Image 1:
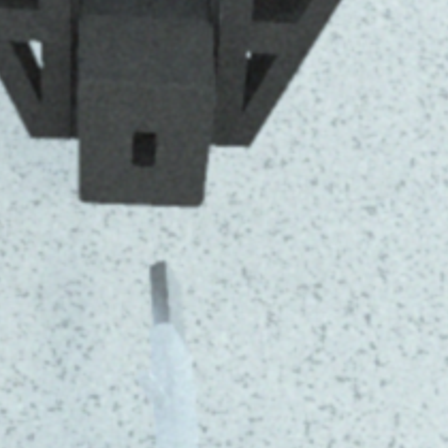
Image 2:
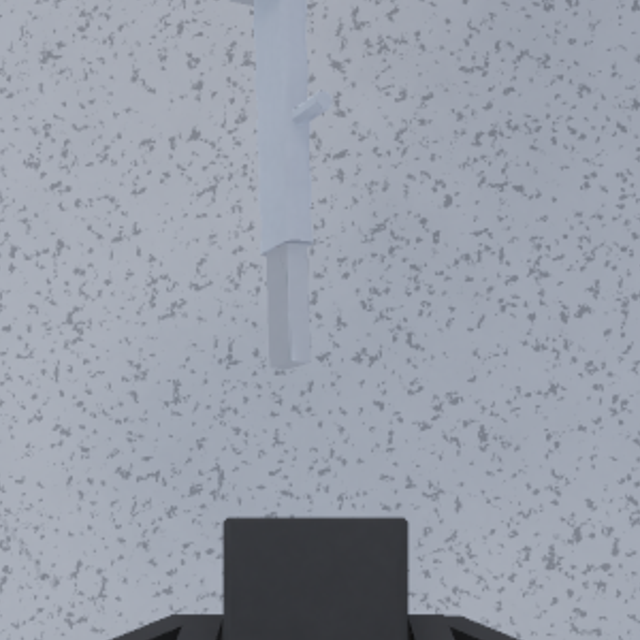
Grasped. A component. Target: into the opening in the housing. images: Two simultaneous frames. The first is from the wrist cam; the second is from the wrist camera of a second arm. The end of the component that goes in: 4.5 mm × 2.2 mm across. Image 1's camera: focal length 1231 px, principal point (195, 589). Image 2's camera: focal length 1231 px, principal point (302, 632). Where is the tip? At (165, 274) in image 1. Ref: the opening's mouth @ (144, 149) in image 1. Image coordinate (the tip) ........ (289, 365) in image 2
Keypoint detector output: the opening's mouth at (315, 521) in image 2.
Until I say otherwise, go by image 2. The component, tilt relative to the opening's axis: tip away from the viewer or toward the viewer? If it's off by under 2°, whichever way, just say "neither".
neither
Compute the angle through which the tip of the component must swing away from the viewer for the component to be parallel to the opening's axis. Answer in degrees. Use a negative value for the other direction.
-1
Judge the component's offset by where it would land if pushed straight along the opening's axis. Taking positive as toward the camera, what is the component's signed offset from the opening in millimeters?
-5.2 mm
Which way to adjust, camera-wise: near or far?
Near.
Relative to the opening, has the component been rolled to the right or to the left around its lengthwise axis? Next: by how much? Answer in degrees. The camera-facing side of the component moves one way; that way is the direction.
Right, 28°
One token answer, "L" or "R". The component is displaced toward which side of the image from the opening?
L
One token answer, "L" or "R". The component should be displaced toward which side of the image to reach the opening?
R
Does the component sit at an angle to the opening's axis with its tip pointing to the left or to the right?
Right
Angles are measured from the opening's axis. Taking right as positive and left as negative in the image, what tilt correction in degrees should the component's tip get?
-2°
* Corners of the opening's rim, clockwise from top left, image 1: (133, 131), (157, 132), (154, 167), (131, 166)
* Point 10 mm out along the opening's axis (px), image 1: (145, 209)
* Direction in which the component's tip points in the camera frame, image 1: [-0.07, -0.85, 0.52]
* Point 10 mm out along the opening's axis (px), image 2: (316, 410)
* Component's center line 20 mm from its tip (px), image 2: (283, 148)
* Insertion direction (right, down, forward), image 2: [0.00, 1.00, 0.05]
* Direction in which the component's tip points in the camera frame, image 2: [0.03, 1.00, 0.07]
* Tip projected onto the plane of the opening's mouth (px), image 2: (289, 523)
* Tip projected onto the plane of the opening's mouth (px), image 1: (162, 185)
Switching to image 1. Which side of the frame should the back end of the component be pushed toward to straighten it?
Left
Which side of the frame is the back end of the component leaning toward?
Right
